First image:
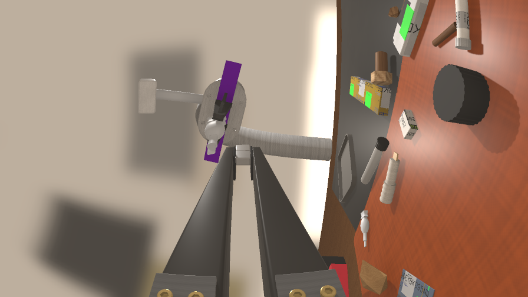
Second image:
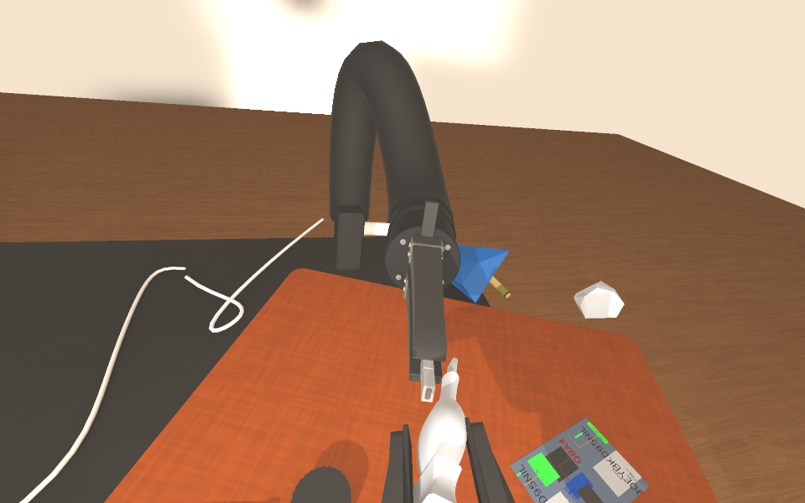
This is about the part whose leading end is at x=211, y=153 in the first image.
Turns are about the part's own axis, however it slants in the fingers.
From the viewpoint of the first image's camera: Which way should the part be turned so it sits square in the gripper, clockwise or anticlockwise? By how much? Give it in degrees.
clockwise, 30°

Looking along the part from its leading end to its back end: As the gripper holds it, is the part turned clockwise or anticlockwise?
anticlockwise

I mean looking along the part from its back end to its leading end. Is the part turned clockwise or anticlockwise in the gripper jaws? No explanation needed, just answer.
clockwise

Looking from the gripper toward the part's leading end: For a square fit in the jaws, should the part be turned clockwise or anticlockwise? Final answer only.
anticlockwise
